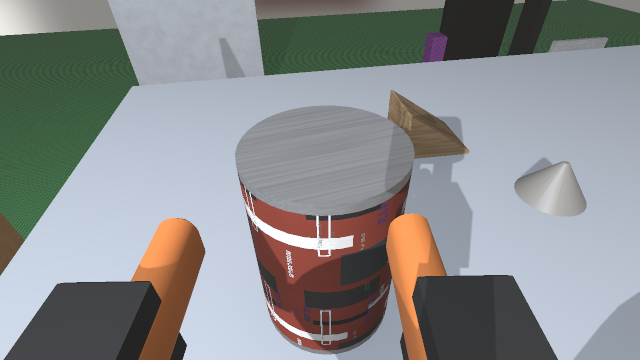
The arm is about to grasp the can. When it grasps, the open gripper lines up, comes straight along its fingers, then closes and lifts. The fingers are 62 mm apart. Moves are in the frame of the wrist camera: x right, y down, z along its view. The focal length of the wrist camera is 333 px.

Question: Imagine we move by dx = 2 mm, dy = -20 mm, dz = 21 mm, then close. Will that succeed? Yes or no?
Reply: No

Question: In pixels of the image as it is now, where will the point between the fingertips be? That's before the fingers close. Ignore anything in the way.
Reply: (303, 175)
